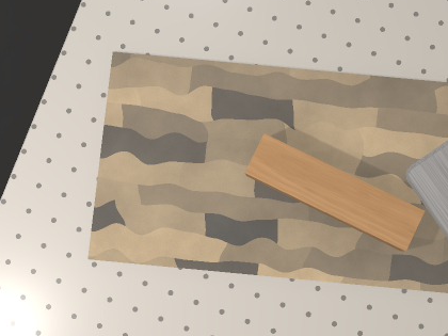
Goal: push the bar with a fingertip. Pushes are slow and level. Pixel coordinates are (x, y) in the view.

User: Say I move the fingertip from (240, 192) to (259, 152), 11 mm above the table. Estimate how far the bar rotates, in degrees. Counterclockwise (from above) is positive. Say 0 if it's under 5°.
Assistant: -18
